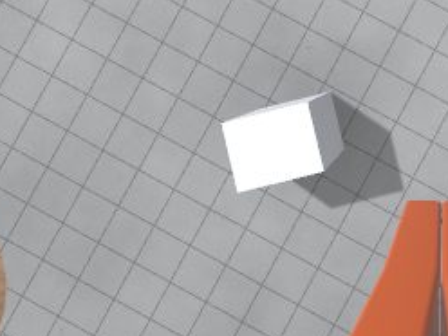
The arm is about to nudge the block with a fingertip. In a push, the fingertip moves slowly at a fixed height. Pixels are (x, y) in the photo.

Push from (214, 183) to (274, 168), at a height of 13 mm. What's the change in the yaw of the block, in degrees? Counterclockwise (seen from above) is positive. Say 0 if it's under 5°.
28
